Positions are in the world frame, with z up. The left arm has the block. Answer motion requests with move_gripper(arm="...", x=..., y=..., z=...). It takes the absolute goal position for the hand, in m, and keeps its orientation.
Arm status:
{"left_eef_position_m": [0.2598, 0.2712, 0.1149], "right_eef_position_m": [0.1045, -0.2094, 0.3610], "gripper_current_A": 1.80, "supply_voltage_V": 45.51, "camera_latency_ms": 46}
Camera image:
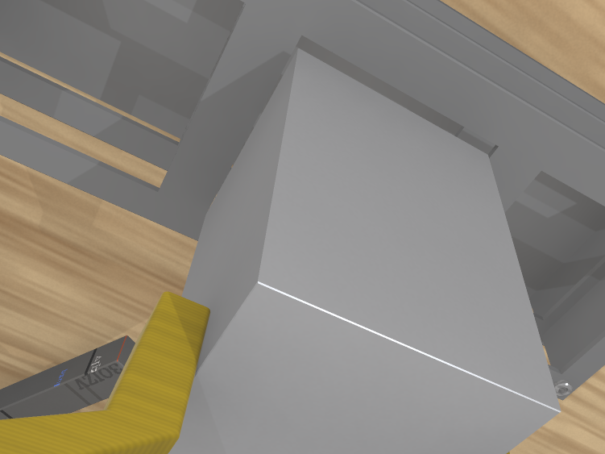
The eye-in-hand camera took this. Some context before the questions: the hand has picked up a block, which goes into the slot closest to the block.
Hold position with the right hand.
move_gripper(arm="right", x=0.1045, y=-0.2094, z=0.3610)
